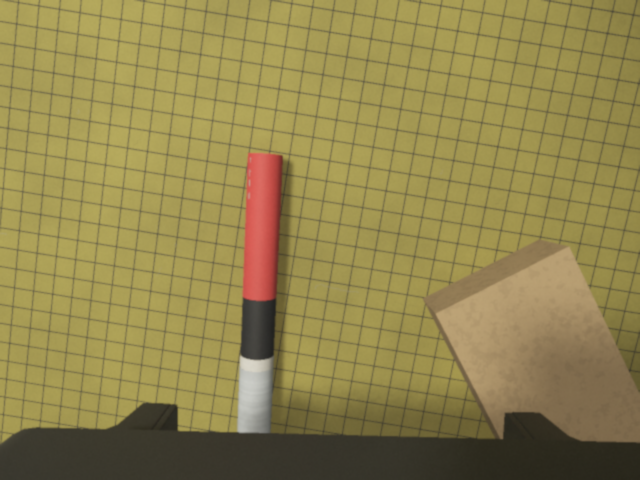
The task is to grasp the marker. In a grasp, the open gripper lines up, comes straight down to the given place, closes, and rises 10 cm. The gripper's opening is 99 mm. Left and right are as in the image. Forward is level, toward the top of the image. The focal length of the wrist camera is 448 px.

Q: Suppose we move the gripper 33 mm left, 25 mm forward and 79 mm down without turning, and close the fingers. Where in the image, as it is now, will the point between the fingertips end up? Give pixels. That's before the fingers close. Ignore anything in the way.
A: [265, 290]

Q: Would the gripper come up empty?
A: No.

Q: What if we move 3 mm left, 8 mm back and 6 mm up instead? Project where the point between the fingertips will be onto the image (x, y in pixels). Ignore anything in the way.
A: [331, 467]

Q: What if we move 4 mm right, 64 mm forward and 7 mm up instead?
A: [356, 223]

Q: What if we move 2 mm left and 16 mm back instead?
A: [334, 478]
